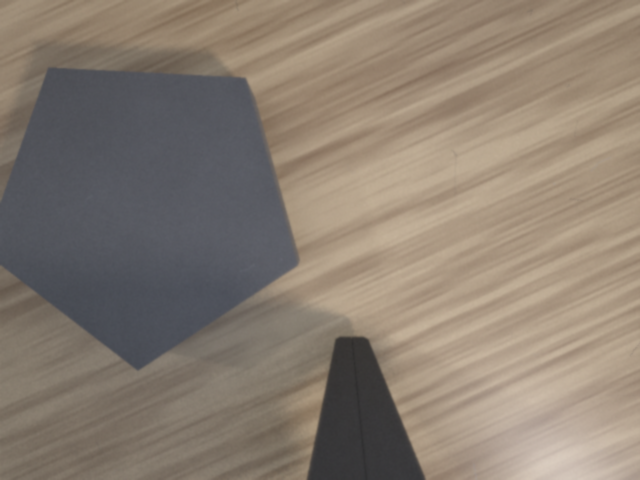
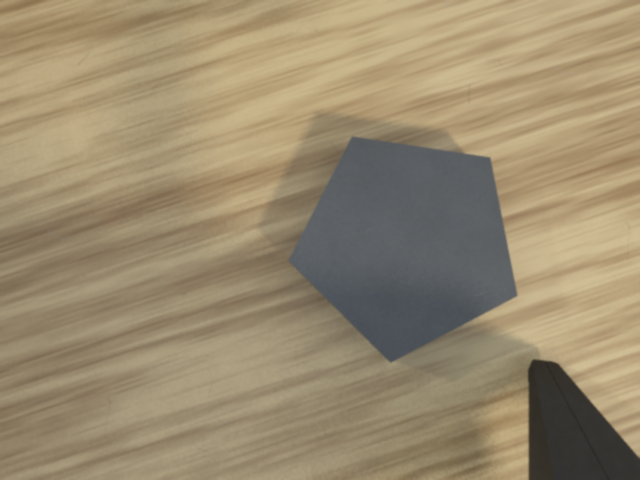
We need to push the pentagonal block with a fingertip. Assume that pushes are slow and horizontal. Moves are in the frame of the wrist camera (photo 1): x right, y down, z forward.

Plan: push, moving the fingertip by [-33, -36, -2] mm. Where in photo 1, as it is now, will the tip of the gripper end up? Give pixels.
[221, 199]

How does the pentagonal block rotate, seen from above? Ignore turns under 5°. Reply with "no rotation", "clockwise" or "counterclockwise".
counterclockwise

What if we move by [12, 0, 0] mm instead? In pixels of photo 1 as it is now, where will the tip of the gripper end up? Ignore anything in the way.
[397, 340]
